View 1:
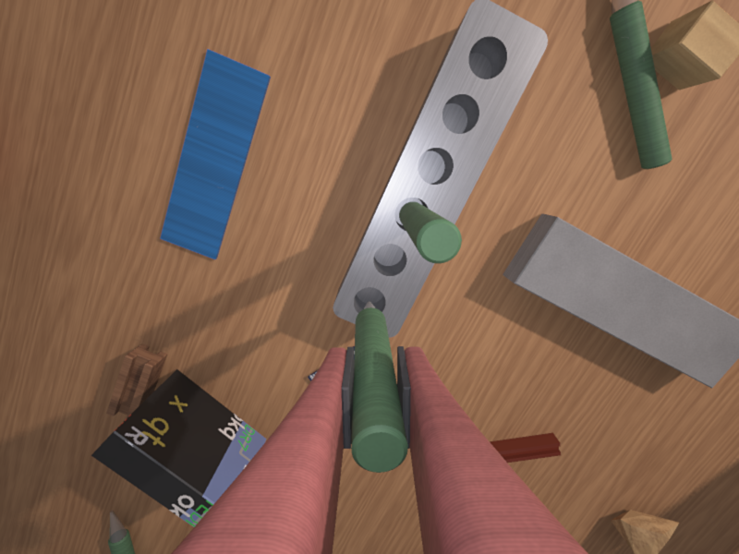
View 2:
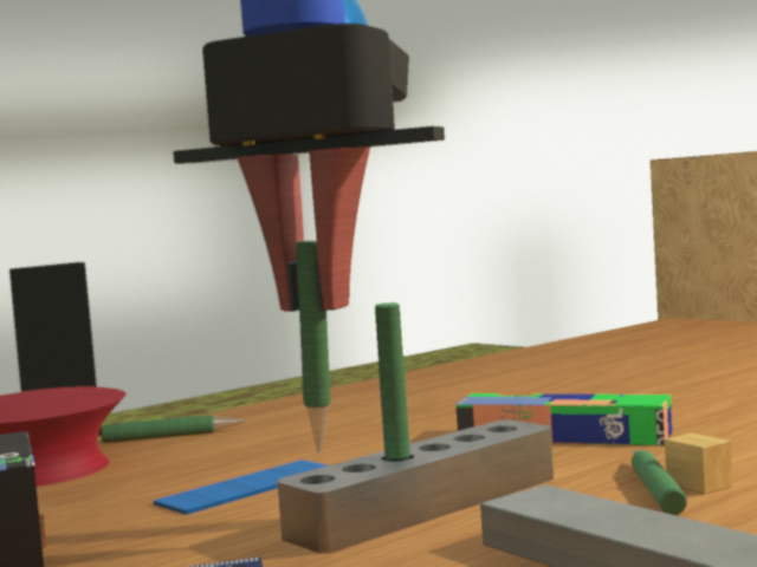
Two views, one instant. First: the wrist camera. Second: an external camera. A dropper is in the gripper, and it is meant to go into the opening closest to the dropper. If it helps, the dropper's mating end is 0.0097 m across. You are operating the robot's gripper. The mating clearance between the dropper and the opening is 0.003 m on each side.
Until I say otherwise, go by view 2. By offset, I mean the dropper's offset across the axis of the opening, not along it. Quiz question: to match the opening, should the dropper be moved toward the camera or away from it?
Toward it
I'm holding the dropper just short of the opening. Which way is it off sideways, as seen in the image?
Right.
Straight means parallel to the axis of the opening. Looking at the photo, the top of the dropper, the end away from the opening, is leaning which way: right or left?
right
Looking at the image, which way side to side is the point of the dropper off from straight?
Left
